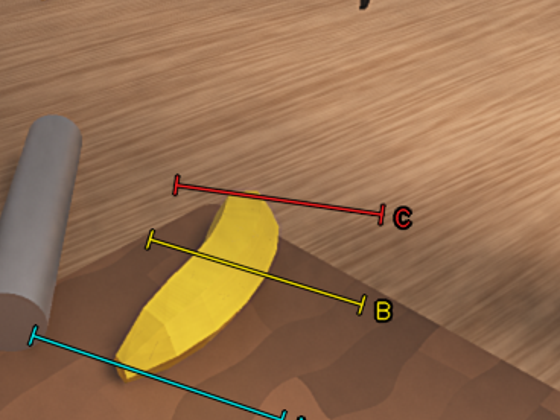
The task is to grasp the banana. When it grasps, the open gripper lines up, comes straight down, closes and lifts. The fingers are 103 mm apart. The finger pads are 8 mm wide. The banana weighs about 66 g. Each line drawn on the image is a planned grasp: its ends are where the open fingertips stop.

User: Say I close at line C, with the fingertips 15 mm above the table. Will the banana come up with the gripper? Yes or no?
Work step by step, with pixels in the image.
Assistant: Open fingertips: (176, 185) and (381, 214)
Way in: clear.
The fingers overlap it by 6 mm from their tips.
They meet a corner or a slope.
That's too steep for friction to hold.
Answer: No
